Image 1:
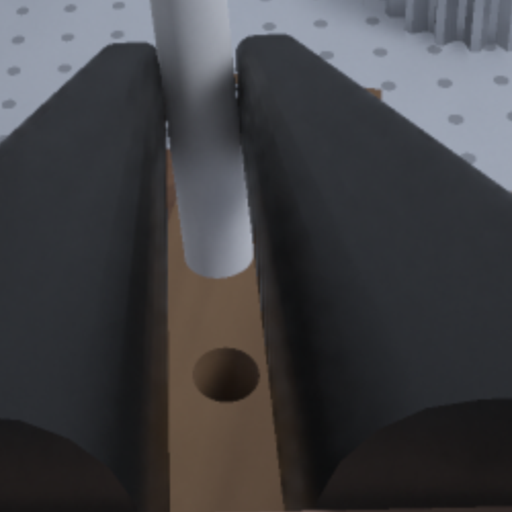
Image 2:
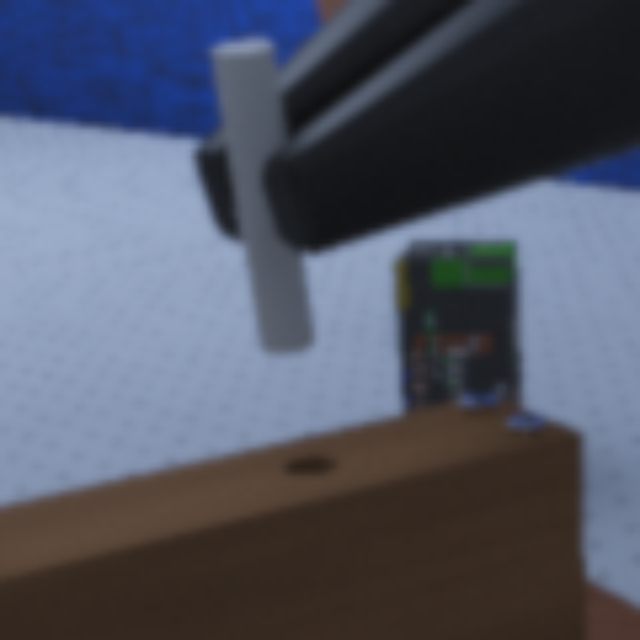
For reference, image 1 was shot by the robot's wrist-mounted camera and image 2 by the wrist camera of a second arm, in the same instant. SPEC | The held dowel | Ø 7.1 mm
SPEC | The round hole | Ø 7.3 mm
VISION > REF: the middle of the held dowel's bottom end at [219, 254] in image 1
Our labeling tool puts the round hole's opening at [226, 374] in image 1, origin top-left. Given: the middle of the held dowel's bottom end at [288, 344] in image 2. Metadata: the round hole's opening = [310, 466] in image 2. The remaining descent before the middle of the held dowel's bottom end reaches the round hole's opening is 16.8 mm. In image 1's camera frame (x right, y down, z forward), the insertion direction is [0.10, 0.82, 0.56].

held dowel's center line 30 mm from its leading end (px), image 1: [188, 2]
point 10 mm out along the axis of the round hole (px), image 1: [222, 313]
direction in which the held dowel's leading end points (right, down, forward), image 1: [0.14, 0.88, 0.45]
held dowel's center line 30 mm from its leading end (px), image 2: [250, 103]
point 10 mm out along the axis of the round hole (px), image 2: [303, 392]
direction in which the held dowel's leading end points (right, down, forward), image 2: [0.08, 0.86, 0.50]
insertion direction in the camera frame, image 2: [0.04, 0.91, 0.40]
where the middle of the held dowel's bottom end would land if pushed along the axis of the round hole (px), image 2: [299, 469]
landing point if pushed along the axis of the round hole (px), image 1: [225, 361]
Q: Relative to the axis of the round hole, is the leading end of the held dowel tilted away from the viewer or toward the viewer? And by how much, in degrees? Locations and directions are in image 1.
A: toward, 6.4°
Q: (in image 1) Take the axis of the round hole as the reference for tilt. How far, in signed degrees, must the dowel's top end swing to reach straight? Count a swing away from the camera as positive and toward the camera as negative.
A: -6.4°
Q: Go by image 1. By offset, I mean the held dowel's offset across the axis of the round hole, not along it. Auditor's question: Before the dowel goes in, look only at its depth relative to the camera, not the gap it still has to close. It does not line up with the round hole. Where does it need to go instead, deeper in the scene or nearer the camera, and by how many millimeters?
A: Nearer the camera, 2 mm
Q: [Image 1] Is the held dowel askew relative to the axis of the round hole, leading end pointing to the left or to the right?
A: right
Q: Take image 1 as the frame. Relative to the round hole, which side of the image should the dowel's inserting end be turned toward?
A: Left
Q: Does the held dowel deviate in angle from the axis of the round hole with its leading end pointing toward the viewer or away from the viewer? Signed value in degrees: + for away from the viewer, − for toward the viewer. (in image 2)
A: 6.2
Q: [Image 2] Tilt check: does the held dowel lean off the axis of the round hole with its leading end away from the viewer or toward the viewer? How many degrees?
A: away, 6.2°
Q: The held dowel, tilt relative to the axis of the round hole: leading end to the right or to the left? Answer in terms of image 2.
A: right
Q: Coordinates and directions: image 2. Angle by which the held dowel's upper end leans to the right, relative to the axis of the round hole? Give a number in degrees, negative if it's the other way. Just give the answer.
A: -3.2
